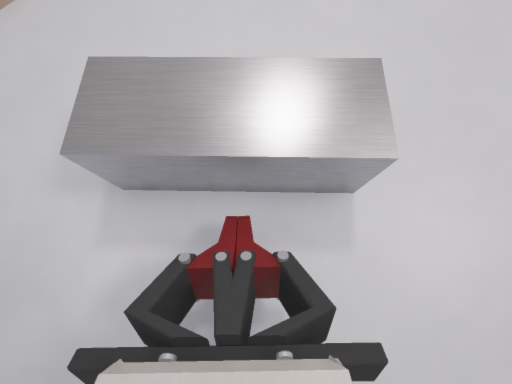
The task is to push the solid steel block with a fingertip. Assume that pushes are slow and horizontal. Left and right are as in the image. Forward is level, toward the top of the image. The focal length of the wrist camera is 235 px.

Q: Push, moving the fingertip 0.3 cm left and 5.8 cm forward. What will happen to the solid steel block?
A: It slides along with almost no turn.
